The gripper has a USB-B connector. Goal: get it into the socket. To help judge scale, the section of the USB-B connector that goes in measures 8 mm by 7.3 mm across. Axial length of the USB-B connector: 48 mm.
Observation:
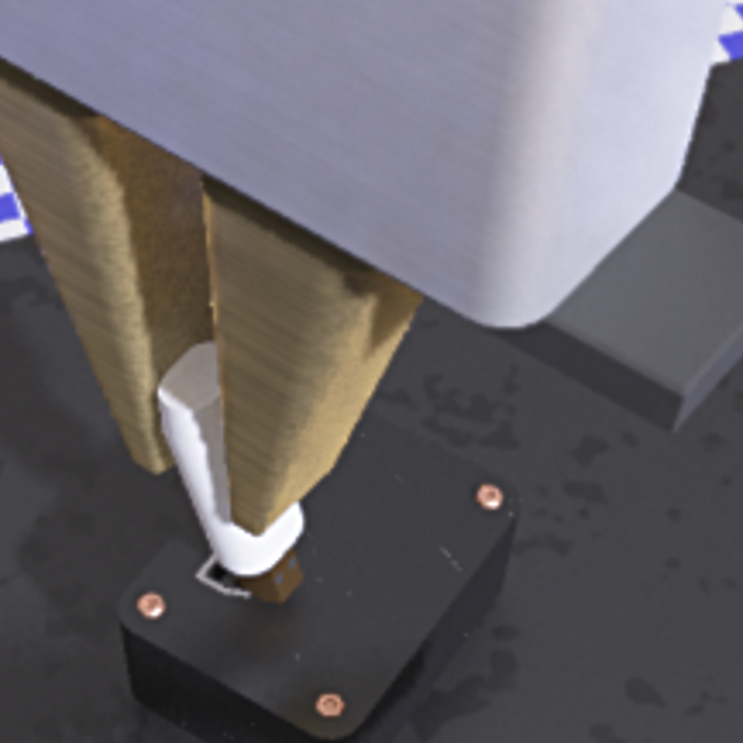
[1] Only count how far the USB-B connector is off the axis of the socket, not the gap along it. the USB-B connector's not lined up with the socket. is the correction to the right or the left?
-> to the left

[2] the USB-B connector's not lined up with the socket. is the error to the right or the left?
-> to the right

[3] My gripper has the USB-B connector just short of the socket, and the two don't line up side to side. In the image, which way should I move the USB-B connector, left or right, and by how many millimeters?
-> Left, 6.3 mm

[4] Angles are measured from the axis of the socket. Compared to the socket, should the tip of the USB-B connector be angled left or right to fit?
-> Left.

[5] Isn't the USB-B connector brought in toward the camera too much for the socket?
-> Yes

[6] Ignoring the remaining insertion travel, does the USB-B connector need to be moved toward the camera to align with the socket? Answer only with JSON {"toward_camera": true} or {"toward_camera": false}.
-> {"toward_camera": false}

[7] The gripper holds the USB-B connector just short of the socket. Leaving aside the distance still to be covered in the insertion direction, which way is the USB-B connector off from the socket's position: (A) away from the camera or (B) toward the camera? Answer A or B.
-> B
